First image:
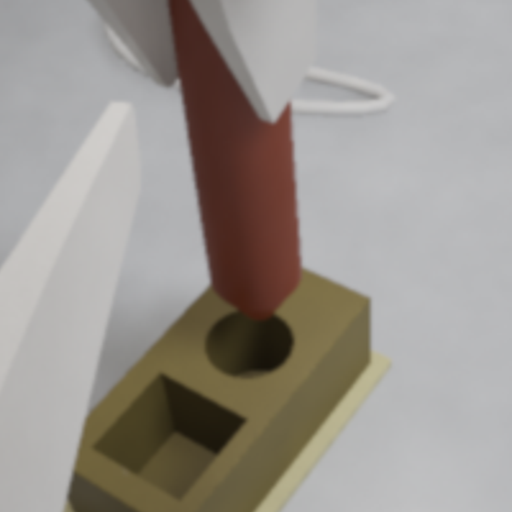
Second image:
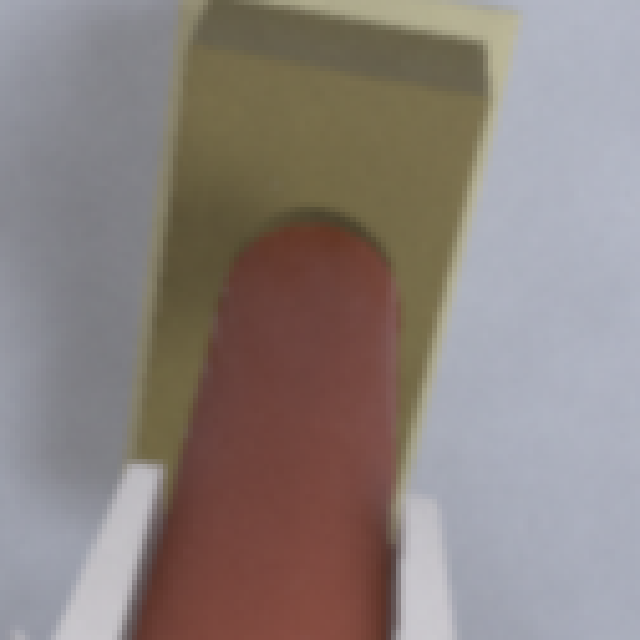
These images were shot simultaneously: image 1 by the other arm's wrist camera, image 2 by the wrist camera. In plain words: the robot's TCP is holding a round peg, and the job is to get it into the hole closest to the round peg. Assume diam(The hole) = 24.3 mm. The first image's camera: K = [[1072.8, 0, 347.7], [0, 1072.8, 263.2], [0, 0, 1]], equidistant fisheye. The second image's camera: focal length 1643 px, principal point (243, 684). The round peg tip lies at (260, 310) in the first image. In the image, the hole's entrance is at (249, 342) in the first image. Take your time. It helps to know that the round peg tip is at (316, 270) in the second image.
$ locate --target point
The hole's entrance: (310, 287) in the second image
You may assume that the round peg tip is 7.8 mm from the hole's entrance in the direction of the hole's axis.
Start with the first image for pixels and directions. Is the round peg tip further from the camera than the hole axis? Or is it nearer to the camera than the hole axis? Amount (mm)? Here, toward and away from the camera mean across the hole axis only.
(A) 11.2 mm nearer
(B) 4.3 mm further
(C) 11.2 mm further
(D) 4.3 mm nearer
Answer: B
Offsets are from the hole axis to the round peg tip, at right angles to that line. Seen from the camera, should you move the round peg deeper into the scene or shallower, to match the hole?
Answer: Shallower
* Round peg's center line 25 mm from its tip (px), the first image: (252, 244)
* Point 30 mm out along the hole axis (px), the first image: (239, 266)
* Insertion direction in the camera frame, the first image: [0.02, 0.69, 0.73]
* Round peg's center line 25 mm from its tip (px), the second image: (305, 342)
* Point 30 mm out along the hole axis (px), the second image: (297, 374)
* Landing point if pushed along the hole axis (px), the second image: (318, 249)
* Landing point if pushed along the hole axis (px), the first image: (262, 328)
